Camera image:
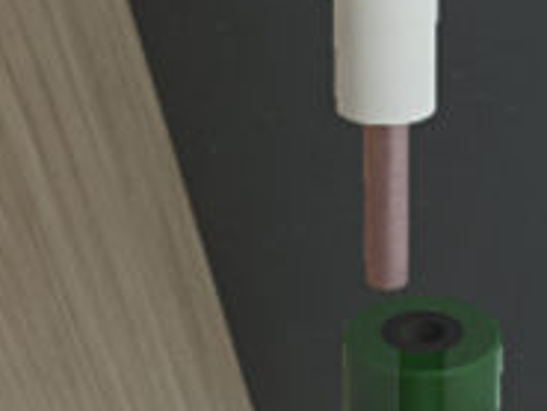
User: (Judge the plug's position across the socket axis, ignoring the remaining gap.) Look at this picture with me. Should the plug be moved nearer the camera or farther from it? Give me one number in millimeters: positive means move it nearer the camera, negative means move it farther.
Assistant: +1.5 mm

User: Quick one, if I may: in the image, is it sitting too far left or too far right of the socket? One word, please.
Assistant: left

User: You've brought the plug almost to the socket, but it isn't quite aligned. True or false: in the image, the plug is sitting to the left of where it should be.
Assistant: True

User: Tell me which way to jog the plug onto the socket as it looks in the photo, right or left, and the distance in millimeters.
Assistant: Right, 3.4 millimeters
